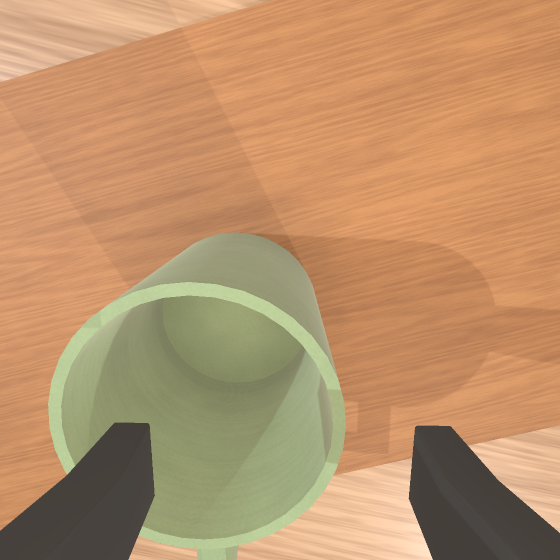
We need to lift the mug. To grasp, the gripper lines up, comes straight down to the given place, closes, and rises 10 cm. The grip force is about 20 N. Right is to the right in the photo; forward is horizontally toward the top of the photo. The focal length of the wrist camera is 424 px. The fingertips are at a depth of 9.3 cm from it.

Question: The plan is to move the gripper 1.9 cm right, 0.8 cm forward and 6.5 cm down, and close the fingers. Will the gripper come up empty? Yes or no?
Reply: No

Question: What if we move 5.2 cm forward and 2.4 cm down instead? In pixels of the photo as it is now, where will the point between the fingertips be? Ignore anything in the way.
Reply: (282, 214)

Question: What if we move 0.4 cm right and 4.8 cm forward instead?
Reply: (302, 243)

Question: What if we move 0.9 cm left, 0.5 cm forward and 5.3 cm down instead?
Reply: (255, 347)
